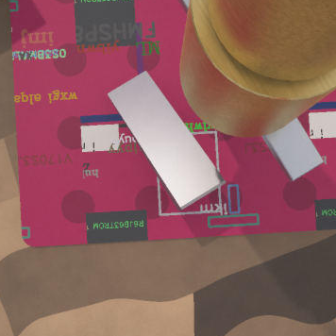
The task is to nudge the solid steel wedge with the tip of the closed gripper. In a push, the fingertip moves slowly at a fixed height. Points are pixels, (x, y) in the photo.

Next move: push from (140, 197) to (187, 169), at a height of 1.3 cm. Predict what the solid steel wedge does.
It slides, and turns counterclockwise by about 20° (seen from above).
